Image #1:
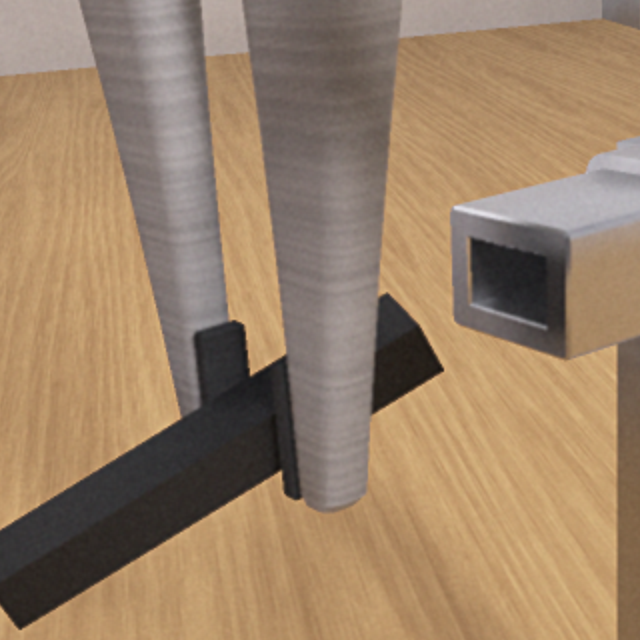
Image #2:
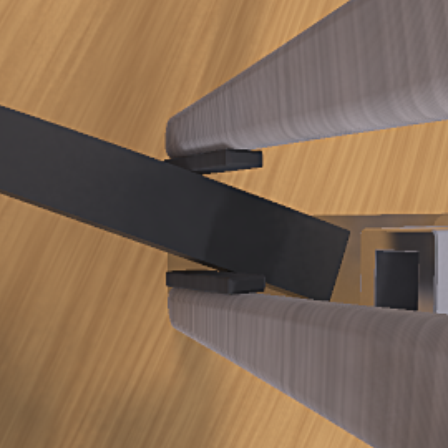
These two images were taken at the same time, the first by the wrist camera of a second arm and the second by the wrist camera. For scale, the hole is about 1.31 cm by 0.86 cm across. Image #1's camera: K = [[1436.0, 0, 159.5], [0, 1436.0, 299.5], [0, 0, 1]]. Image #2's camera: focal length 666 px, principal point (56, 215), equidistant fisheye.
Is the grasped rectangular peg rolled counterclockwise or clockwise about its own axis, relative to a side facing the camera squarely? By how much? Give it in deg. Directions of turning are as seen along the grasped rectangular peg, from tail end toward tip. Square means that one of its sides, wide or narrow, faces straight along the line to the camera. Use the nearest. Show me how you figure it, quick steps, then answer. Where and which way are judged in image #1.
Across its tip, its midline runs from (403, 307) to (428, 352)
Square to the camera, that would run from (400, 305) to (431, 354)
So it's rolled about 29° clockwise
Answer: 29° clockwise
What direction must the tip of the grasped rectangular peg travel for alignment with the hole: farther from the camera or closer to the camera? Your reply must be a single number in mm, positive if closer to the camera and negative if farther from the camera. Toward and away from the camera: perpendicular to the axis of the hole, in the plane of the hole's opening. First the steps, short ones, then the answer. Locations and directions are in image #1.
Image #1: tip at (415, 330), hole at (506, 281)
Image #2: tip at (331, 268), hole at (395, 293)
Let g be the gap along the axis, d the offset away from image #1's camera, and s the offset downward in image #1
s ≈ 2.6 mm
In image #1 it looks 11.8 mm out along the axis: 0.76 g + 0.65 d - 0.01 s = 11.8
In image #2 it looks -5.1 mm across the axis (down is positive): -0.98 d + 0.21 s = -5.1
Solving: g = 10.6 mm, d = 5.8 mm
Answer: 5.8
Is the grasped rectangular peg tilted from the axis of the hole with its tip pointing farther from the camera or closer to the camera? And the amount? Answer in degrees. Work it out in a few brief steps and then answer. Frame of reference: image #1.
If it were straight, the grasped rectangular peg would be seen about 53° from end-on
It's seen about 84° from end-on
Its tail end leans 84 - 53 = 31° farther from the camera, so its tip points closer to the camera
Answer: 31° closer
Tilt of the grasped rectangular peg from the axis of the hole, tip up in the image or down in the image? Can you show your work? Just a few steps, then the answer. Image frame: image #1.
Tip at (415, 330)
50 mm back along its center line: (64, 545)
If it were straight, that would be at (43, 440)
The difference has a component of 117.3 px down in the image
At about 8.87 px/mm, that's 117.3 / 8.87 = 13.2 mm
Its tail end leans asin(13.2 / 50) = 15° that way, so its tip points up in the image
Answer: up
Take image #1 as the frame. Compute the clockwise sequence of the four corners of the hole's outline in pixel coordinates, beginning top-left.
(468, 237), (545, 256), (546, 327), (470, 303)
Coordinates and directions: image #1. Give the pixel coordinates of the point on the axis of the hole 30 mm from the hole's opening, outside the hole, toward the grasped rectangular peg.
(303, 339)
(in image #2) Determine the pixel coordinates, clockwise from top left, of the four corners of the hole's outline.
(375, 250), (417, 252), (415, 337), (373, 330)
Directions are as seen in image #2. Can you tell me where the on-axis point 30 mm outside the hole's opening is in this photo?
(258, 312)
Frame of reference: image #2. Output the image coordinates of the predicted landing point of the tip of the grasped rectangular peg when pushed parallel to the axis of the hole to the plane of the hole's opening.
(374, 264)
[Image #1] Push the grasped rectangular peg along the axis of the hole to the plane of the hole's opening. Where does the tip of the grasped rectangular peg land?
(482, 310)
